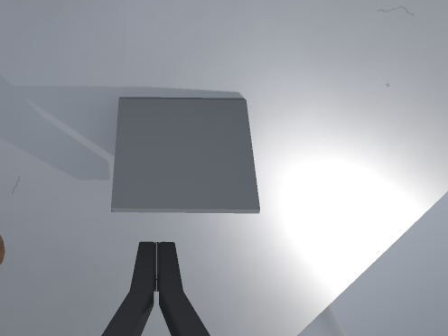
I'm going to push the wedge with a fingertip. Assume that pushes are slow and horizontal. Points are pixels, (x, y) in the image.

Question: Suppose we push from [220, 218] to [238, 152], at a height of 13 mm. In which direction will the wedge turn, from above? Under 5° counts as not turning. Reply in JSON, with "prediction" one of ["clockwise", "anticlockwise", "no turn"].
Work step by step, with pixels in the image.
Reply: In the image, it goes mostly up.
The center of mass is at [181, 154].
The push's line passes right of the center of mass.
Pushing up, right of the center of mass, turns it counterclockwise.
Answer: {"prediction": "anticlockwise"}
